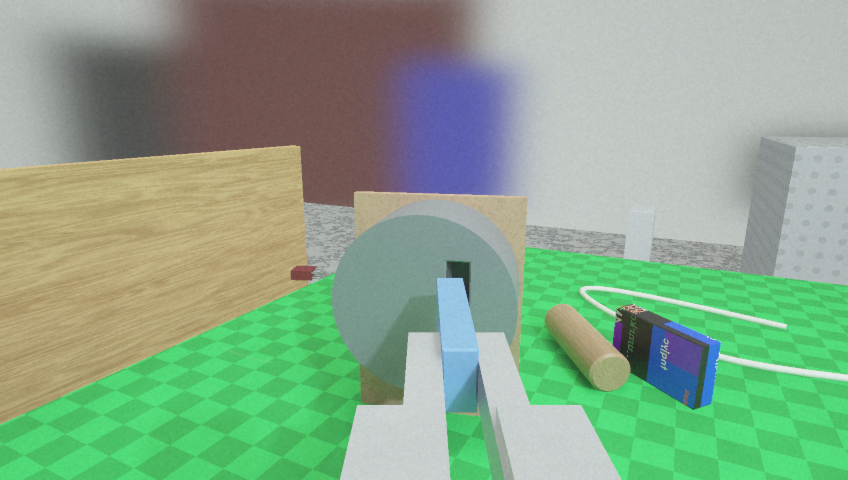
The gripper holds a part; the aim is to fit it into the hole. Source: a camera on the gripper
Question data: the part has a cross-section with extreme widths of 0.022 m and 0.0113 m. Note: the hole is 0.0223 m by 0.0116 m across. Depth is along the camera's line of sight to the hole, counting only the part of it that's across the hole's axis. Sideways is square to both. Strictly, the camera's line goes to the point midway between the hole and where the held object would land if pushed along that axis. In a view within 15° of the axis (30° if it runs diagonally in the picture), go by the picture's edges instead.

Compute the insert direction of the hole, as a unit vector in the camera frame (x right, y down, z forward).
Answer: [0.20, -0.24, 0.95]

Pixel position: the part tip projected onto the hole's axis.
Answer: (449, 302)

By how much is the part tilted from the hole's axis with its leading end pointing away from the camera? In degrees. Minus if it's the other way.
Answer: 4.1

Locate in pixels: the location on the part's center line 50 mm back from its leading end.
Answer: (456, 353)

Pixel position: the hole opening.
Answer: (457, 284)

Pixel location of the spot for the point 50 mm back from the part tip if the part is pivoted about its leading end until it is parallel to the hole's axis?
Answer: (427, 352)

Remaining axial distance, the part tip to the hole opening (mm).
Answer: 26 mm

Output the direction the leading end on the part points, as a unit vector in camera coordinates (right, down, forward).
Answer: [0.00, -0.24, 0.97]

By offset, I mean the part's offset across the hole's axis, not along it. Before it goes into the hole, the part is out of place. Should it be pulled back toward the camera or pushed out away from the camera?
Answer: Pushed out

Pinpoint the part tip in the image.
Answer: (449, 300)
